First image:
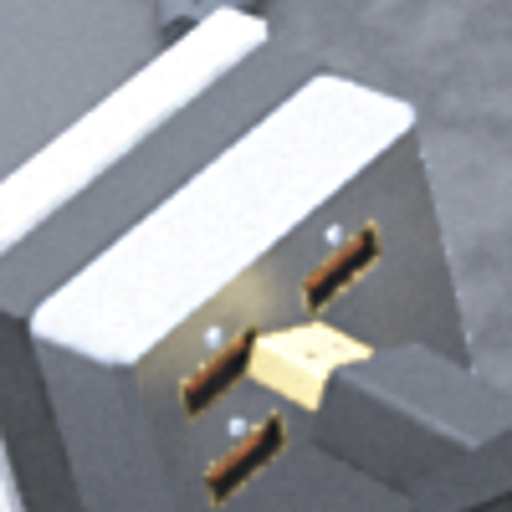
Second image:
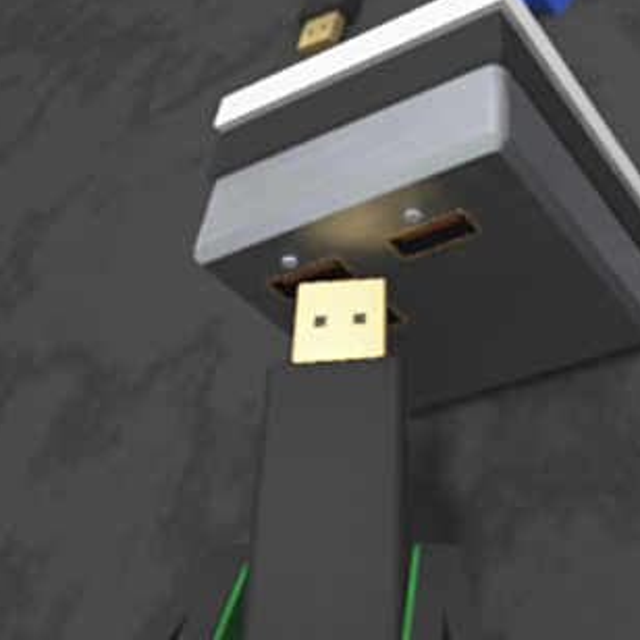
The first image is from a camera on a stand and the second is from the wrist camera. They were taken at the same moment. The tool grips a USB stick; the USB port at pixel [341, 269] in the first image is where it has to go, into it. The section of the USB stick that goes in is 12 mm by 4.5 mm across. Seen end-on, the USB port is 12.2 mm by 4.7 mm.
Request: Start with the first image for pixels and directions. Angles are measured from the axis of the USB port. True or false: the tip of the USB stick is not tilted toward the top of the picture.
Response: False

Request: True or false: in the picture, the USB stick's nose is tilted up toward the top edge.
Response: True

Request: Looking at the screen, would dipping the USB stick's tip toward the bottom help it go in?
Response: Yes

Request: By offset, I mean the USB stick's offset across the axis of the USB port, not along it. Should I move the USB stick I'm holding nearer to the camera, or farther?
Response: I should move it farther.

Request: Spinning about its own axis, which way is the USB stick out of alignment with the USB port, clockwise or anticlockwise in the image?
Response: It's out clockwise.

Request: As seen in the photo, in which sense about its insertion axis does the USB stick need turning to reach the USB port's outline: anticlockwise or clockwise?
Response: anticlockwise

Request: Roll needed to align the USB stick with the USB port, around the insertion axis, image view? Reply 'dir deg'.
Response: ccw 30

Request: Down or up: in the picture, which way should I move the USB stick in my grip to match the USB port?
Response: up

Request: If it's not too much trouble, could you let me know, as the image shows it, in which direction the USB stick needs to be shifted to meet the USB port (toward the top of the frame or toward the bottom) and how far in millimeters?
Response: Toward the top of the frame, 11 mm

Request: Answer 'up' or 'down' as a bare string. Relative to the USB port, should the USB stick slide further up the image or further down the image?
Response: up

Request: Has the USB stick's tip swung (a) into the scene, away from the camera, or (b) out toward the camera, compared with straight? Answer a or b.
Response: b

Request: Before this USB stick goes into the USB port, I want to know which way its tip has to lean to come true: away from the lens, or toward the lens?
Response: Away from the lens

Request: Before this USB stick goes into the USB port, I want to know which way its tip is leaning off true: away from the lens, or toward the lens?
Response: Toward the lens
